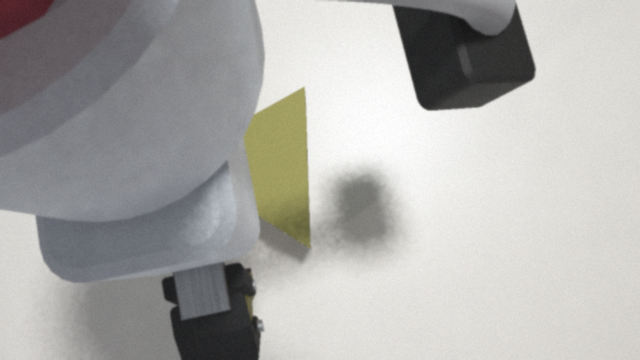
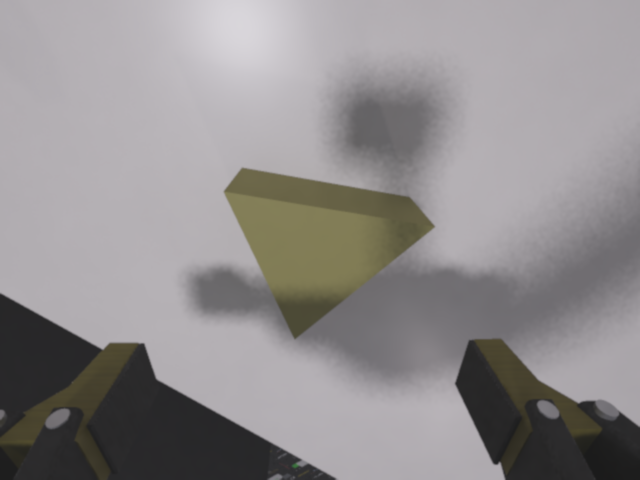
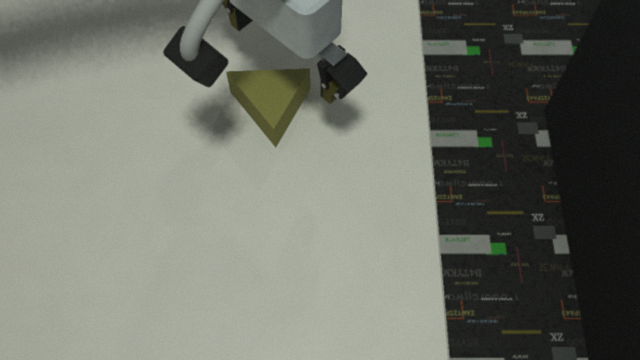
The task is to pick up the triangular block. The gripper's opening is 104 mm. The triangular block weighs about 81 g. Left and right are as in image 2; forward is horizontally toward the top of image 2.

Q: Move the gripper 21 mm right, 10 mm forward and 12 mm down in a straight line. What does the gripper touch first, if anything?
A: Nothing
